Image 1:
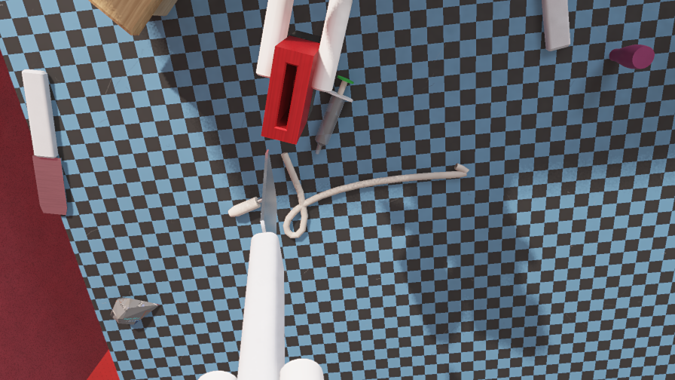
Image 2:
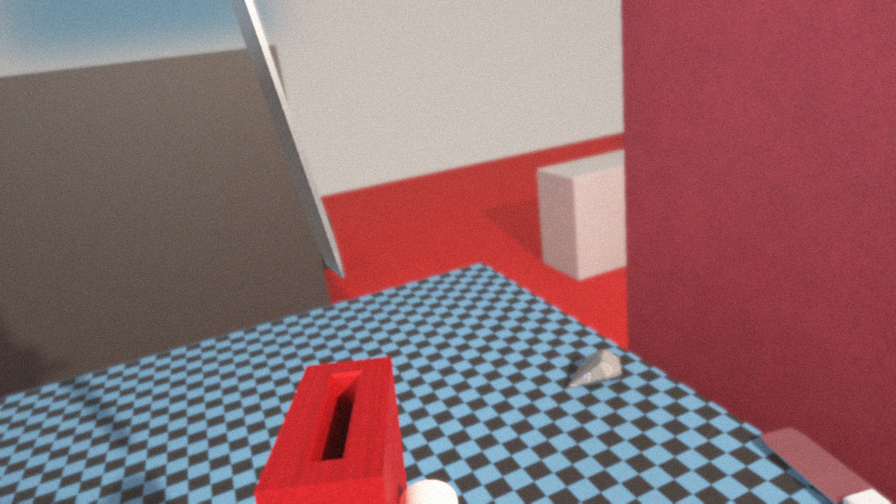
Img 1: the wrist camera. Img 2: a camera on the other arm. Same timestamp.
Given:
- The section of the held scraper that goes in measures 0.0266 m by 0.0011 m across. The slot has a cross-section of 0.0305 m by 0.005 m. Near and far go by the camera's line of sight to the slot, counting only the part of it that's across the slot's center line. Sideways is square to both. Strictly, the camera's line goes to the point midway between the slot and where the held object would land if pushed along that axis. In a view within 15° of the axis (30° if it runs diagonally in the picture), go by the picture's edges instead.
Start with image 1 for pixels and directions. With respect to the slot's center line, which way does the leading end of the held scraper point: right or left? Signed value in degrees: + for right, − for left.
-11.0
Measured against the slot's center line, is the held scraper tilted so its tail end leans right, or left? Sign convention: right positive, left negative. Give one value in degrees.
11.0
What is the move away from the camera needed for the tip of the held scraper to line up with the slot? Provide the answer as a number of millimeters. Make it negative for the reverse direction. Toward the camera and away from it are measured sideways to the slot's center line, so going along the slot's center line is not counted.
-28.1
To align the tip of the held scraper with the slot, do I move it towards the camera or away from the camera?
Towards
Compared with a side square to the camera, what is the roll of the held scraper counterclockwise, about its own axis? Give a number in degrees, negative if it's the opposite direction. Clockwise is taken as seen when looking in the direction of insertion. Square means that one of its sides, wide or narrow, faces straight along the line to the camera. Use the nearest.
10.6
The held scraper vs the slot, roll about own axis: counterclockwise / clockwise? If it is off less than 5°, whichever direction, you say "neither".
Counterclockwise
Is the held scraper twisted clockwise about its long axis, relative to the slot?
No
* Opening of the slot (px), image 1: (286, 97)
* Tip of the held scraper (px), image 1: (271, 171)
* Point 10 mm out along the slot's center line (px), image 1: (282, 103)
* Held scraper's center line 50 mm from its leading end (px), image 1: (268, 235)
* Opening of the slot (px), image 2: (337, 409)
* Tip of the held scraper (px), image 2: (334, 270)
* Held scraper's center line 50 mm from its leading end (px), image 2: (253, 38)
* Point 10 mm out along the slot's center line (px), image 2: (329, 356)
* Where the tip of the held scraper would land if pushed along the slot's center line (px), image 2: (345, 346)
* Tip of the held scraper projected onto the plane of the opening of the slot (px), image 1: (279, 157)
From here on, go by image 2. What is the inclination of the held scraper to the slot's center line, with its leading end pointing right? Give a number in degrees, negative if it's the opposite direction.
10.9
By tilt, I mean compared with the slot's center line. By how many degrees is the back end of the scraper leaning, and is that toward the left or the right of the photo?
10.9°, toward the left.
